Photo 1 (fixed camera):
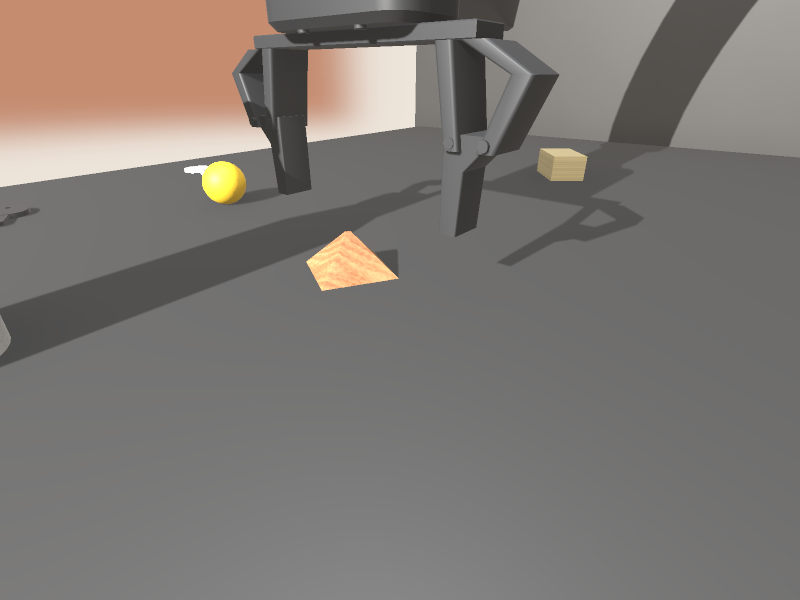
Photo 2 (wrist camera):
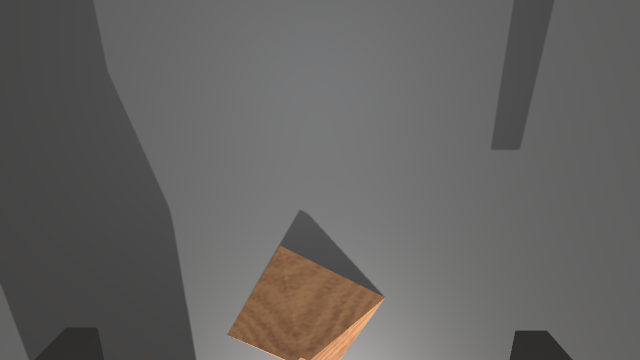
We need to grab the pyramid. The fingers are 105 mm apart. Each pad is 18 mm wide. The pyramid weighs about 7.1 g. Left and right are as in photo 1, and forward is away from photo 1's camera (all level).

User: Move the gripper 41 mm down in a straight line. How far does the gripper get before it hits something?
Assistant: About 32 mm
